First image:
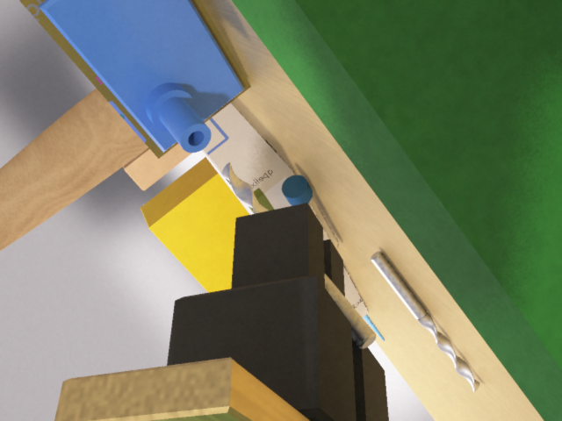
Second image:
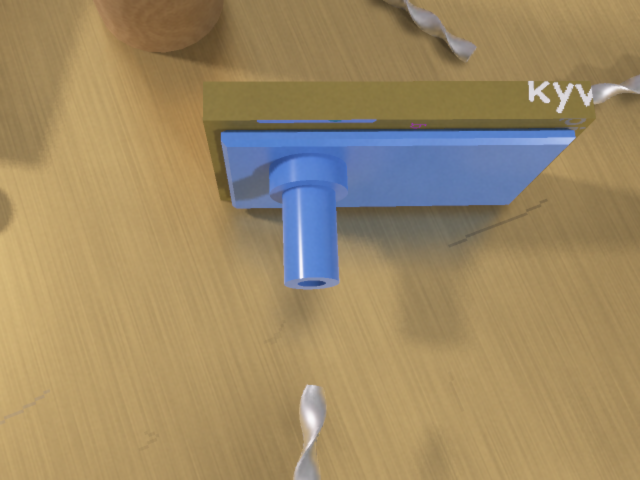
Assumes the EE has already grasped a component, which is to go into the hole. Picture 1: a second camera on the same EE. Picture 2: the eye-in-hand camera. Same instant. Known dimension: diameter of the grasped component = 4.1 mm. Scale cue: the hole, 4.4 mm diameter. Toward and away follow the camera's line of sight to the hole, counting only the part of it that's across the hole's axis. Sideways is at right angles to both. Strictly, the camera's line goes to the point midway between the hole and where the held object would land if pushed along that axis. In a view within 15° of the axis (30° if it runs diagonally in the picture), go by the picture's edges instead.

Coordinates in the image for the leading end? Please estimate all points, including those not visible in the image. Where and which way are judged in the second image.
(314, 386)
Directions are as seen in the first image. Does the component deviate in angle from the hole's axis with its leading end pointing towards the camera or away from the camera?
towards
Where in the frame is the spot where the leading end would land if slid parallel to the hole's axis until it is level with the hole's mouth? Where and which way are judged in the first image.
(198, 136)
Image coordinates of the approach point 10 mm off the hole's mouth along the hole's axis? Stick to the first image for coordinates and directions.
(213, 159)
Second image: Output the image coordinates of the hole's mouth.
(311, 283)
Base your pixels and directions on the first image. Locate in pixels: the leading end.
(226, 169)
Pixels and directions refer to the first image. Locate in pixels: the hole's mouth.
(196, 138)
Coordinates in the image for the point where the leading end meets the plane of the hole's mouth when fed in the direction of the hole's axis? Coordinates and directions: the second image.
(311, 284)
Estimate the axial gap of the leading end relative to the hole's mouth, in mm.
15.5 mm
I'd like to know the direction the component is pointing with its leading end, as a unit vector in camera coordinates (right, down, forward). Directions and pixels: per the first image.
[-0.54, -0.64, 0.54]
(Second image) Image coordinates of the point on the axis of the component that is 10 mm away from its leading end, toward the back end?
(309, 456)
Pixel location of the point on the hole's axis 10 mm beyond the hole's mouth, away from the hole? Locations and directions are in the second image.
(314, 348)
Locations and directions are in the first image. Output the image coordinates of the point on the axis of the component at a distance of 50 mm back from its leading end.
(354, 325)
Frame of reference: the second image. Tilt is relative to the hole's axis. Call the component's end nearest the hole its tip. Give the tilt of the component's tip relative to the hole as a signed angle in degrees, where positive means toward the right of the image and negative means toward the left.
+6.9°
